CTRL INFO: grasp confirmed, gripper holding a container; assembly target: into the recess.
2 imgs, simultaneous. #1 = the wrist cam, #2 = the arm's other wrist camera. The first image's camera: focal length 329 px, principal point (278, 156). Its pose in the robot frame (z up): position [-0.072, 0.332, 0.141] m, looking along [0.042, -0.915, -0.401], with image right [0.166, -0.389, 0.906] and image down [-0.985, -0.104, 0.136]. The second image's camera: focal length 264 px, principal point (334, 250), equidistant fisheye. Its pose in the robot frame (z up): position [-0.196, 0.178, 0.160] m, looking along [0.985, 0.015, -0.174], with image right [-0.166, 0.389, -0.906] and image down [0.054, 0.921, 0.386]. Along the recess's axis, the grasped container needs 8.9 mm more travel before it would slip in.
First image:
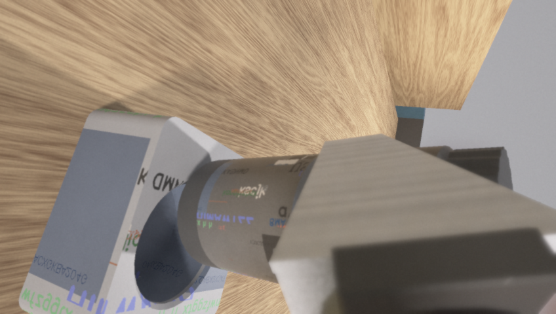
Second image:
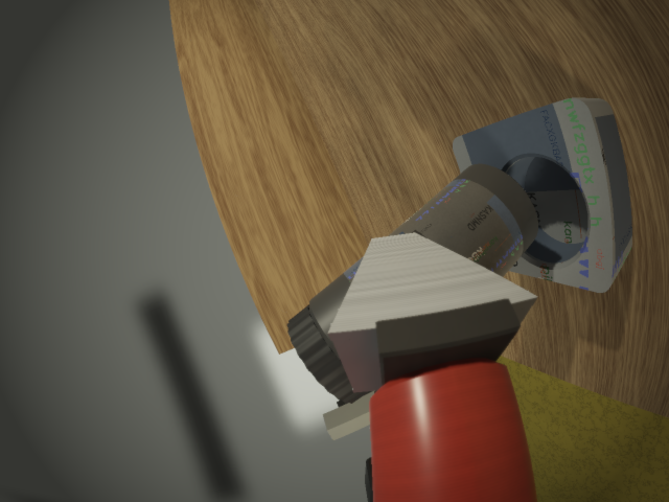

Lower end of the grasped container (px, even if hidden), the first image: (219, 211)

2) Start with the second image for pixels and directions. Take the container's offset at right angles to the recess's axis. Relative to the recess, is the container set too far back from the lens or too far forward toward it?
Too far back from the lens, 13.5 mm.

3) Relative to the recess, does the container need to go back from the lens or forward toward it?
Forward toward the lens, 13.5 mm.
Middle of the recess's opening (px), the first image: (185, 242)

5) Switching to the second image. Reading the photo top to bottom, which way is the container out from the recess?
Toward the top

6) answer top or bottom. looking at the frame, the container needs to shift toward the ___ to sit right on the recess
bottom
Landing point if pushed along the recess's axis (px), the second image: (509, 199)
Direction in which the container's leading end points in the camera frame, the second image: [0.77, -0.63, 0.01]
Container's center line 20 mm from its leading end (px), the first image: (249, 214)
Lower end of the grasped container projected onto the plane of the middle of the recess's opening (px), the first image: (205, 208)

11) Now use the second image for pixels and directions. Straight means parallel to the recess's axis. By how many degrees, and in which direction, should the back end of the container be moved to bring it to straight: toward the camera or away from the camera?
12°, toward the camera

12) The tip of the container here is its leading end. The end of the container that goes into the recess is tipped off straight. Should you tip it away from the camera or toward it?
away
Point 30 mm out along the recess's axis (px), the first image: (240, 259)
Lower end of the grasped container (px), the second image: (499, 204)
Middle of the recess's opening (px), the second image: (537, 214)
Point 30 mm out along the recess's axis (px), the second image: (504, 235)
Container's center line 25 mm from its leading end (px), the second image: (470, 234)
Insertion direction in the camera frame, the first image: [-0.91, -0.14, 0.40]

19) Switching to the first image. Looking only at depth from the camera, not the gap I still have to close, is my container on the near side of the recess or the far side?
It's on the far side.

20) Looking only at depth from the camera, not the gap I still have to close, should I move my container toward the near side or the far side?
Toward the near side.

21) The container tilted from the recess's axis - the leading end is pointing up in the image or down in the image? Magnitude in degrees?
Down, 5°

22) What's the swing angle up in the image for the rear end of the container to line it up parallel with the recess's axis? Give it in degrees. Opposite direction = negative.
-5

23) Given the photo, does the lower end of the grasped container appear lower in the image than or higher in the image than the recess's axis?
Higher
